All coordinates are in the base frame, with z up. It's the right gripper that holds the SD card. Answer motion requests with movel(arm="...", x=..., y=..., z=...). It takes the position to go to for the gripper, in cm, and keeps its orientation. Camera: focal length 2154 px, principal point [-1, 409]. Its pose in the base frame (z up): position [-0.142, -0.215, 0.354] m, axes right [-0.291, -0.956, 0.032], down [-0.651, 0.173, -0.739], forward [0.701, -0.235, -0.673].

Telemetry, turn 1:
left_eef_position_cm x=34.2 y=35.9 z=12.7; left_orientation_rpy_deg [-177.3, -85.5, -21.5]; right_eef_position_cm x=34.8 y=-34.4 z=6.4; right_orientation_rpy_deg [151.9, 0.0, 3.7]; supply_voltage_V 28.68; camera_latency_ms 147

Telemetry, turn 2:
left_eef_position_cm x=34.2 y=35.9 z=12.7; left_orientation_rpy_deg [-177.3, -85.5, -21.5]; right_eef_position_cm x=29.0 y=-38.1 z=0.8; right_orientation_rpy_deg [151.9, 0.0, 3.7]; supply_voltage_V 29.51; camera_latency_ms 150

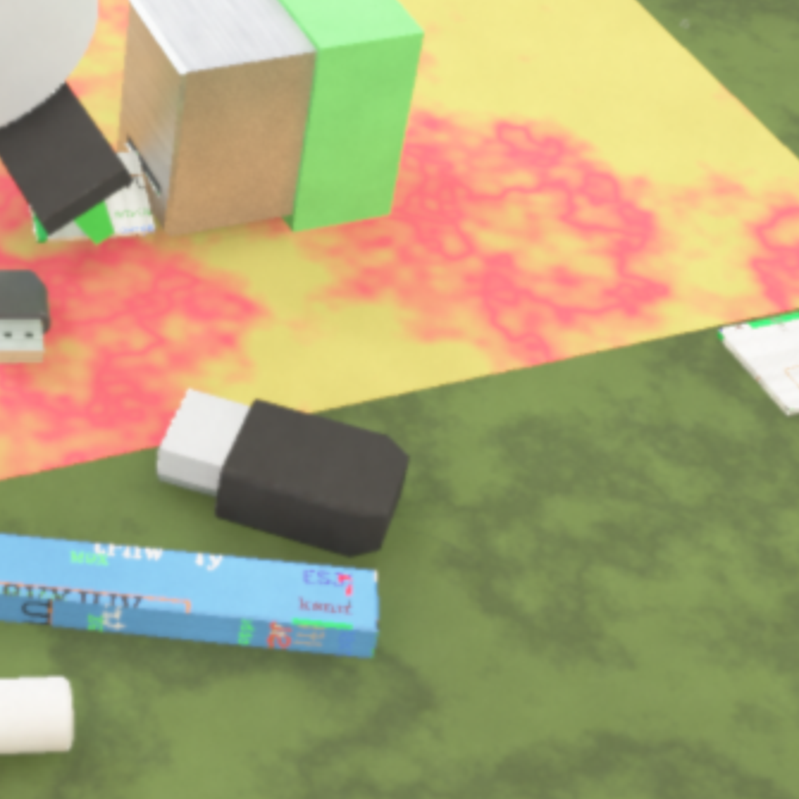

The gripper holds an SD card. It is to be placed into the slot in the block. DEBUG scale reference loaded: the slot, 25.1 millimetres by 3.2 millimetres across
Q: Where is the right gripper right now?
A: x=29.0 y=-38.1 z=0.8
